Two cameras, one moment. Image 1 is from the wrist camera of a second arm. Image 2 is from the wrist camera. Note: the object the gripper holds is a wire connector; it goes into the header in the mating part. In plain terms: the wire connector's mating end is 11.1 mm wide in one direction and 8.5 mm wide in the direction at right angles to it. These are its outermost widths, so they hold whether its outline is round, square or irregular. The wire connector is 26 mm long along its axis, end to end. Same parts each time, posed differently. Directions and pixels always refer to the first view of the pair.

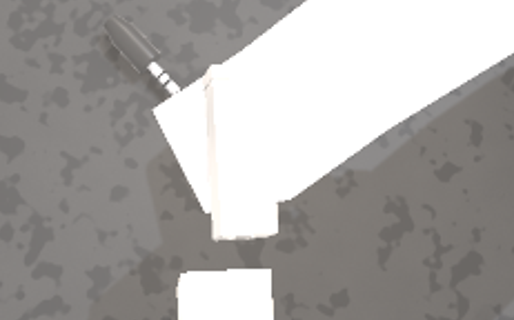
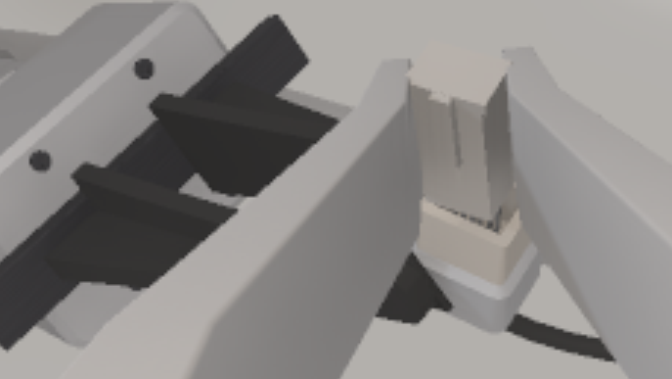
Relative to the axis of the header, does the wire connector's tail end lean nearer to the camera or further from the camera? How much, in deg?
7 degrees nearer

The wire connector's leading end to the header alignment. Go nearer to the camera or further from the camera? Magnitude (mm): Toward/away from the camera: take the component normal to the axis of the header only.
0.3 mm nearer

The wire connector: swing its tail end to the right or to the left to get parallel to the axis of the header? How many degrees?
0 degrees

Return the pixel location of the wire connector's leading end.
[245, 237]

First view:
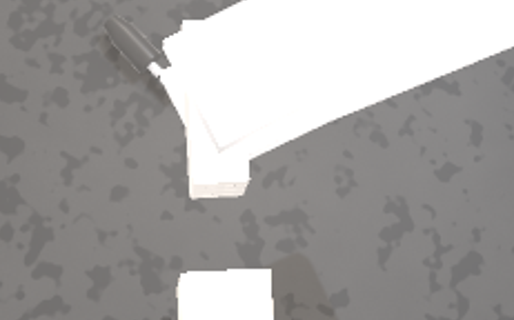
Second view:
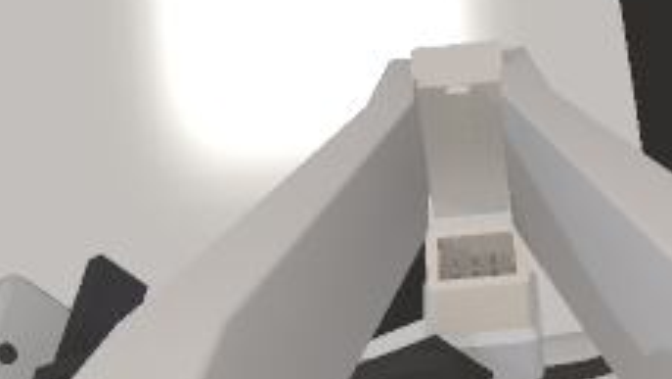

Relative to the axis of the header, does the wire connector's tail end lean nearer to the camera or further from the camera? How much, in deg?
0 degrees

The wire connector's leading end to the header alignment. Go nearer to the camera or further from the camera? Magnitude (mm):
0.0 mm

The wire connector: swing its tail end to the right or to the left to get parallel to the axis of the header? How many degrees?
0 degrees

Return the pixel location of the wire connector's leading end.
[219, 190]

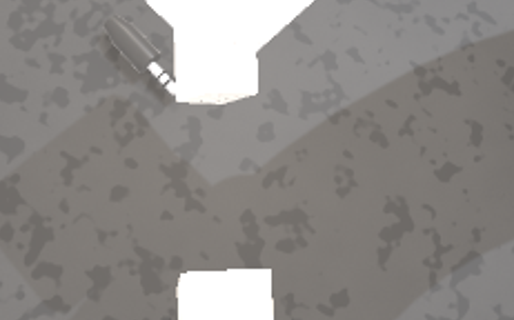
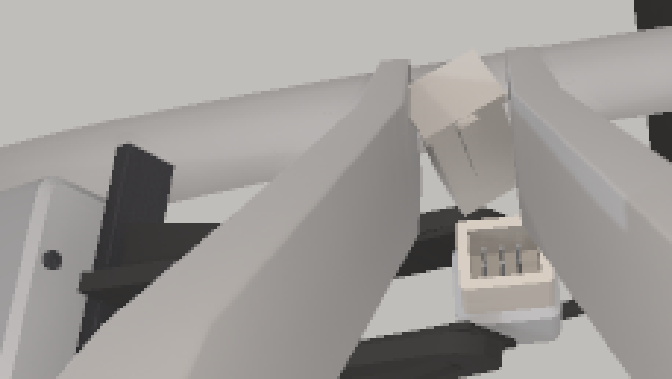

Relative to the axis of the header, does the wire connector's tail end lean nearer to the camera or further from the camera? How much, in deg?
8 degrees nearer

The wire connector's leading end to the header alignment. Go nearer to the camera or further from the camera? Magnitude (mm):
2.2 mm further

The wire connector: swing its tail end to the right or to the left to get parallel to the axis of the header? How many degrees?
1 degree left

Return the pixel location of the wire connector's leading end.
[216, 98]

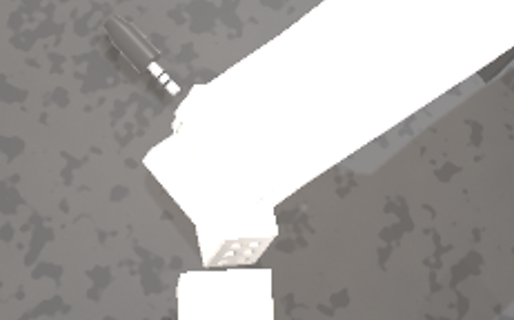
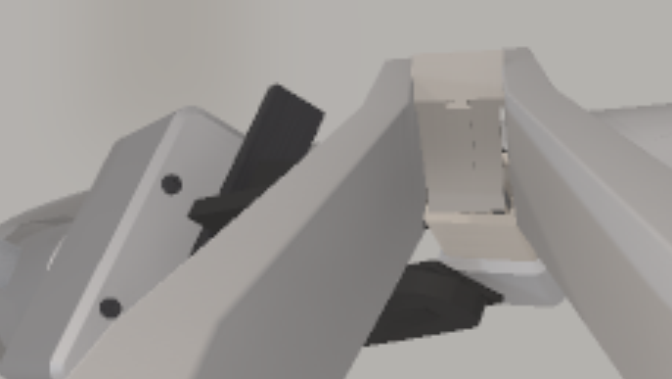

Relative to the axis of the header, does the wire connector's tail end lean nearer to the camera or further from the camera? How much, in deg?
11 degrees further

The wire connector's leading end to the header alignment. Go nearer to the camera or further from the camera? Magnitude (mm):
0.1 mm nearer

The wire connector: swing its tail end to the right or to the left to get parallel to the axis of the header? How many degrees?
8 degrees right

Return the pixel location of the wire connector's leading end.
[240, 251]

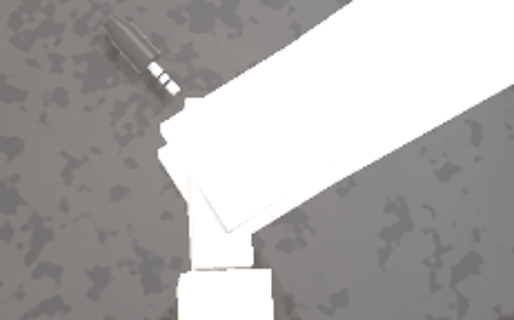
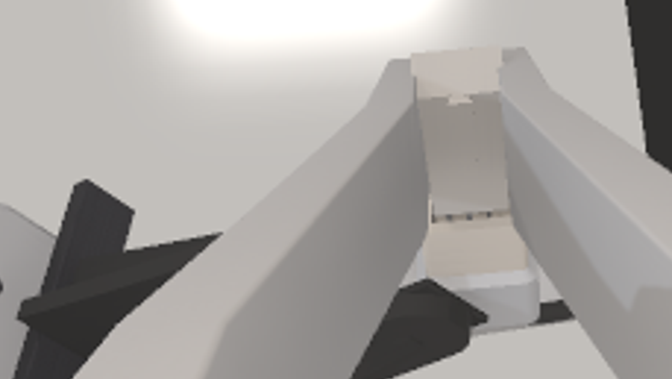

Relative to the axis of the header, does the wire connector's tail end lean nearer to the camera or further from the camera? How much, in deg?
0 degrees

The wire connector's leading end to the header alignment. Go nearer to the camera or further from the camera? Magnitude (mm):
0.0 mm

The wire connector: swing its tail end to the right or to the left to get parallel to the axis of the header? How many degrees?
0 degrees

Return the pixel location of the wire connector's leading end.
[221, 273]

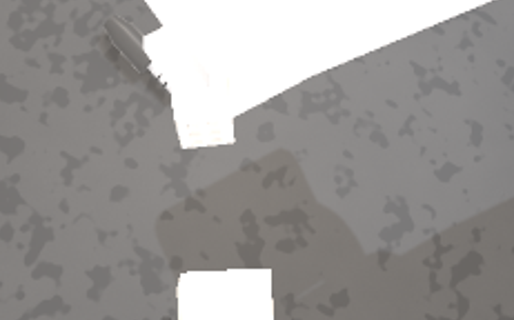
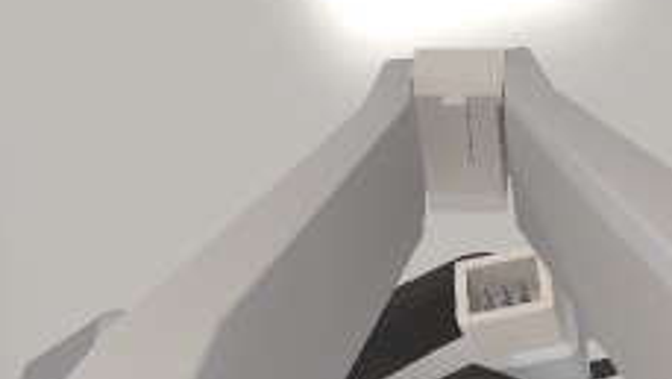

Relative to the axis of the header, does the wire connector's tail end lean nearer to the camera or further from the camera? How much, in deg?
11 degrees further

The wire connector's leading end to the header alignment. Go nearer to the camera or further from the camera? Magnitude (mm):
0.5 mm nearer

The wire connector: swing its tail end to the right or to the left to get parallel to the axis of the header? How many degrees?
1 degree right

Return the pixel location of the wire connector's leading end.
[204, 132]
